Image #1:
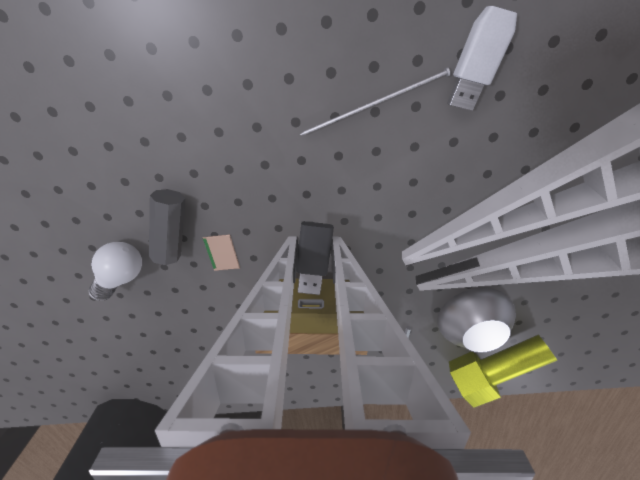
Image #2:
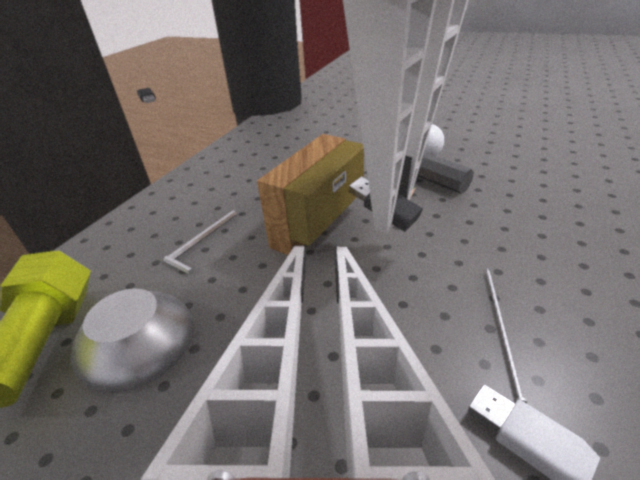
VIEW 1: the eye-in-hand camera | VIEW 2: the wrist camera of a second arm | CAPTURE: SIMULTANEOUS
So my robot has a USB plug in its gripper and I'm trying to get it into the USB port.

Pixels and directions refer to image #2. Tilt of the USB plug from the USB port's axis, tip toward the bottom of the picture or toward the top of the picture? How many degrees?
Up, 16 deg

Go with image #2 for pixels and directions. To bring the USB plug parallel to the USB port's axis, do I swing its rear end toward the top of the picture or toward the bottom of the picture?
Up

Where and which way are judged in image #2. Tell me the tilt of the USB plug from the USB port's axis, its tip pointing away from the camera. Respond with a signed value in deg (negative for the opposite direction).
-3

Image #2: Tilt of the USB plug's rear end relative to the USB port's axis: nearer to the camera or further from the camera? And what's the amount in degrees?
Further, 3 deg
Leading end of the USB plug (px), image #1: (308, 291)
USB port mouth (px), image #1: (310, 303)
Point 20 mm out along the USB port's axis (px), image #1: (310, 275)
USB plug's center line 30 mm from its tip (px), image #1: (315, 240)
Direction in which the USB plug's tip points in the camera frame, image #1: [-0.12, 0.95, 0.29]
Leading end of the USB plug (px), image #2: (354, 183)
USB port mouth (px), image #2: (339, 181)
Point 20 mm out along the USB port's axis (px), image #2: (371, 189)
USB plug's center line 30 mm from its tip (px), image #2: (400, 211)
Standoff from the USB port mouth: 0.90 cm
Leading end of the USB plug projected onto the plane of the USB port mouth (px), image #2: (340, 180)
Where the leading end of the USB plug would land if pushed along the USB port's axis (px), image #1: (308, 303)

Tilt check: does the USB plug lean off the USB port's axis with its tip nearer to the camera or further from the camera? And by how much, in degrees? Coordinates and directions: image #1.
Nearer, 14 deg

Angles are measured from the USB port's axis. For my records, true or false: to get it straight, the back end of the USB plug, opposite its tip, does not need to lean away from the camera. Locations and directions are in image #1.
True
